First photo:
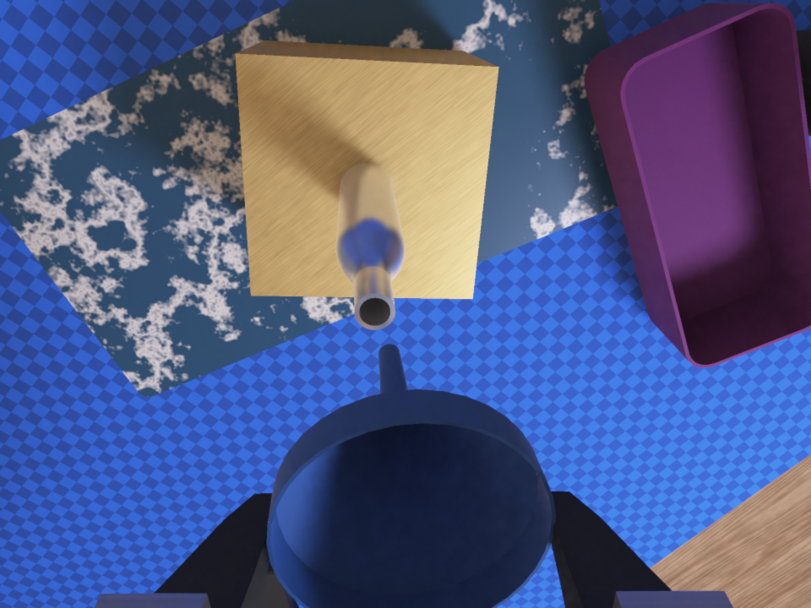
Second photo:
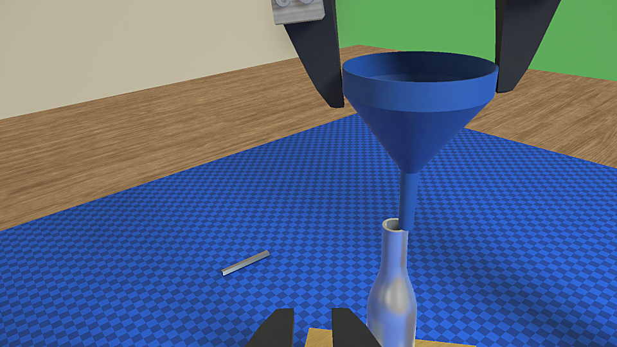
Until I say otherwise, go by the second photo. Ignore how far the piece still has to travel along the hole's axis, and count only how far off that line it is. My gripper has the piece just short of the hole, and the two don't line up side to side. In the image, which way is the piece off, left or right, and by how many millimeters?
Right, 4.9 mm

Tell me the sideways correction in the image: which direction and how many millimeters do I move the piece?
Left, 4.9 mm

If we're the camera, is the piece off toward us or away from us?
toward us
